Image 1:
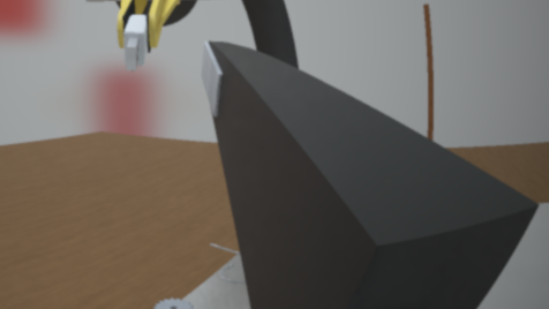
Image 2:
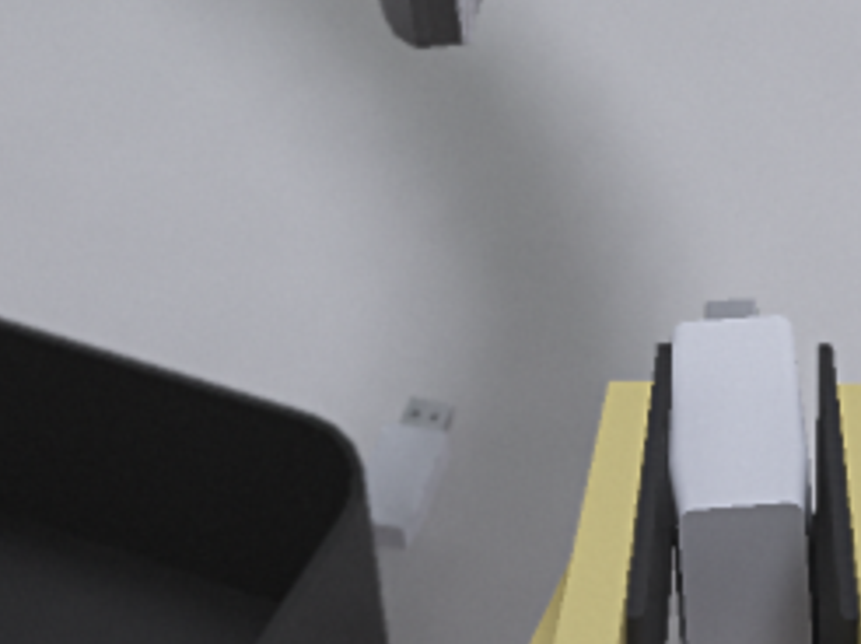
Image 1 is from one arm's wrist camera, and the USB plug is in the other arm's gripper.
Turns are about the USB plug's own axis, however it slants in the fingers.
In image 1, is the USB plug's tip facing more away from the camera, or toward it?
toward

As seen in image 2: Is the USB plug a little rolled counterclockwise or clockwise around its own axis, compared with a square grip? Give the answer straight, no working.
counterclockwise
